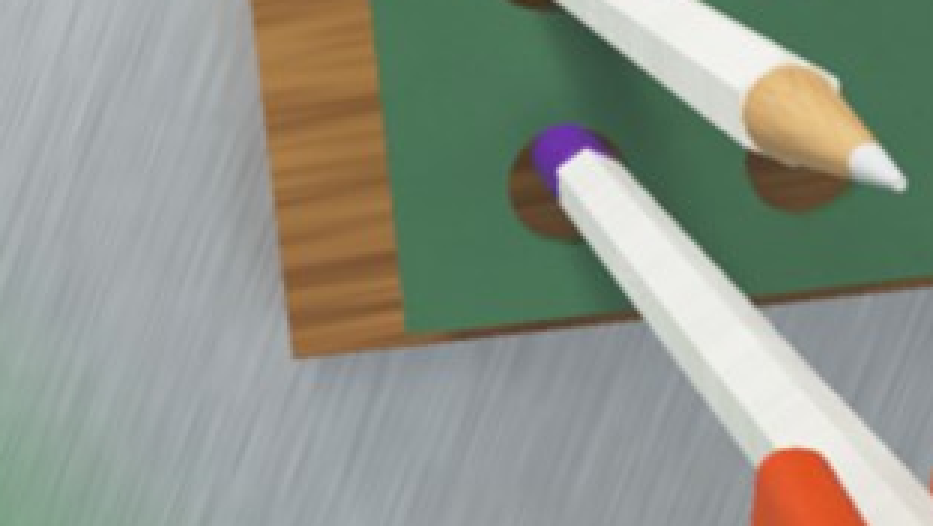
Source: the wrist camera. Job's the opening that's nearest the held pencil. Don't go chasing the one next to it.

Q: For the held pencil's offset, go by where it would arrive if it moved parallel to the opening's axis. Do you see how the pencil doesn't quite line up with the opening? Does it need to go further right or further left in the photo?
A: It needs to go further right.
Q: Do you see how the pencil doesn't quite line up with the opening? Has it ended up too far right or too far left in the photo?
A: It's ended up too far left.
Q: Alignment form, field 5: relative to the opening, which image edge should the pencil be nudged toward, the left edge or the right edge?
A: Right edge
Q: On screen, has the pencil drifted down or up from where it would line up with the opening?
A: Up
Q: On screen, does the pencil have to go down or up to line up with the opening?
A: Down
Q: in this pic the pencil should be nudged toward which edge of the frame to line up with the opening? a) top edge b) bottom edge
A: b
